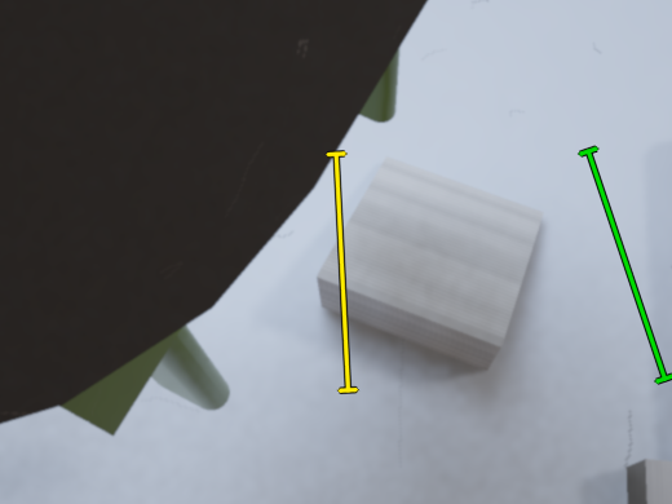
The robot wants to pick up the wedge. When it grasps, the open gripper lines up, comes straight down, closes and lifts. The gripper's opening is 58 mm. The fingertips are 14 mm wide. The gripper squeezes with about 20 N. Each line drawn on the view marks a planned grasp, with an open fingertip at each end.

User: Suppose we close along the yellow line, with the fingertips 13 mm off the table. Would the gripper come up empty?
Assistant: Yes.
